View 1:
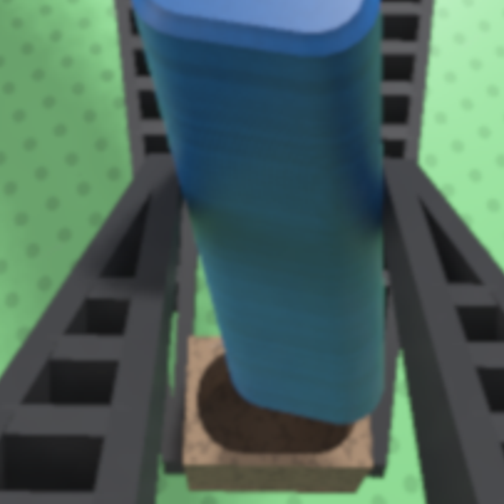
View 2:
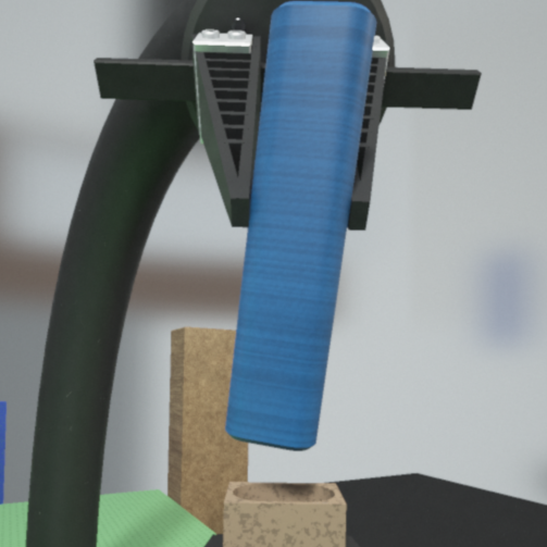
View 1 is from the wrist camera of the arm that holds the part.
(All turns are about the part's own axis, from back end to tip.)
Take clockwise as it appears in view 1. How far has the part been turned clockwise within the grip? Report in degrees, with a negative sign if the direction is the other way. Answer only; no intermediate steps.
12
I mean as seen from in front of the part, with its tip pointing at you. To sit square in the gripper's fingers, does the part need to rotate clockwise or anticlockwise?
clockwise
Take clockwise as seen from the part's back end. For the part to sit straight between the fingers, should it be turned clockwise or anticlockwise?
anticlockwise
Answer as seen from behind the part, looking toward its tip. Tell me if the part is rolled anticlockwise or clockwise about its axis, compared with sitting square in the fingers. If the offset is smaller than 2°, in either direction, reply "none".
clockwise
